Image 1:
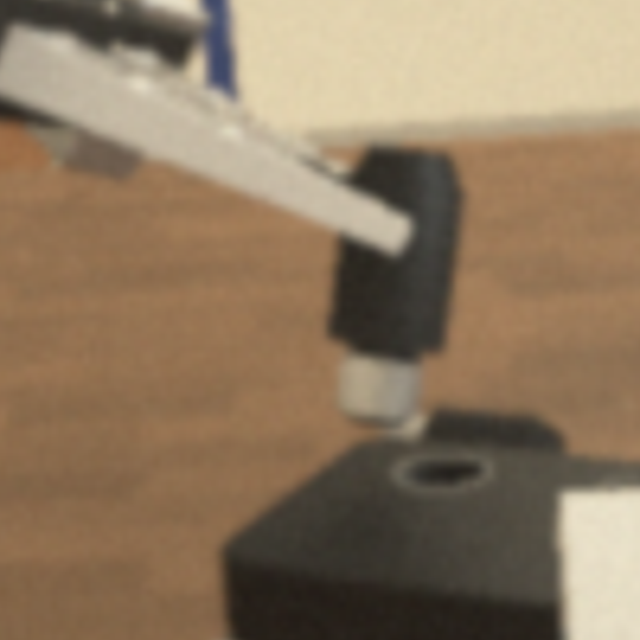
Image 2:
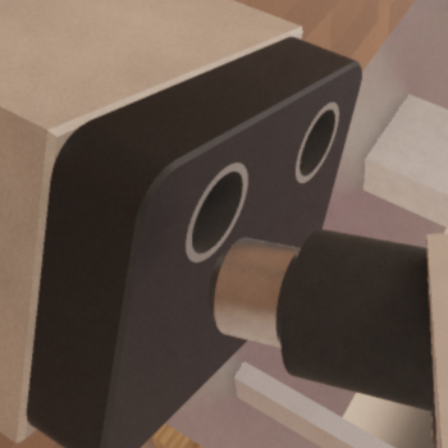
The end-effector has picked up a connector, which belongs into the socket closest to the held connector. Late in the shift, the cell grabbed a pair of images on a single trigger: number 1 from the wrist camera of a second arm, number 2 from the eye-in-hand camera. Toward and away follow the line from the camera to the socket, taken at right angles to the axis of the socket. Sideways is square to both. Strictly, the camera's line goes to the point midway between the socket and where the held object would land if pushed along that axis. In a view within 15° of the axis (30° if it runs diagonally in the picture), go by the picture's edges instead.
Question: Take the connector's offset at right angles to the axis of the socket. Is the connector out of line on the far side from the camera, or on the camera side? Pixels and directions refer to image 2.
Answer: On the camera side, 7 mm.
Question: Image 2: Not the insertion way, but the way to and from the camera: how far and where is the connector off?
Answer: 7 mm too close to the camera
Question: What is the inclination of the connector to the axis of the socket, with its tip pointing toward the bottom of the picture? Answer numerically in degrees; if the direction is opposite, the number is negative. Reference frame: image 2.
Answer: 14
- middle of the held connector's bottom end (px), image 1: (375, 422)
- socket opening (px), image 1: (443, 472)
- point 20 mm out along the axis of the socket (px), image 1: (437, 363)
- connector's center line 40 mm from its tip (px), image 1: (404, 196)
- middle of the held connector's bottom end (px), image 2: (224, 282)
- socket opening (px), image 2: (218, 212)
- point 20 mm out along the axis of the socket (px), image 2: (322, 264)
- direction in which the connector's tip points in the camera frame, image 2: [-0.92, -0.11, 0.38]
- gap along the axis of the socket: 9 mm
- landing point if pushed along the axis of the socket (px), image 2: (175, 256)
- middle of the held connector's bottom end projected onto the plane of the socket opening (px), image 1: (378, 471)
